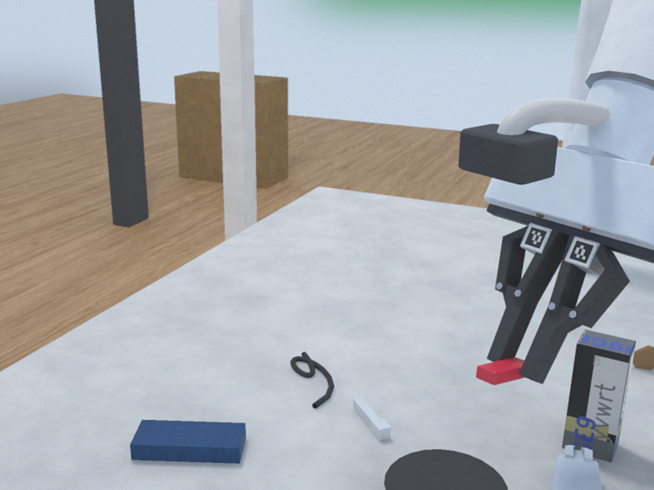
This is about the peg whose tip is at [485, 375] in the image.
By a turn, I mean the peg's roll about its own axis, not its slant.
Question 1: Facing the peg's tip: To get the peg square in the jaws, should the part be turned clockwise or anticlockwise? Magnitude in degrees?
4° clockwise

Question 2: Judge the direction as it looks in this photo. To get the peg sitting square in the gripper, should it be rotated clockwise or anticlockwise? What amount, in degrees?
4° clockwise
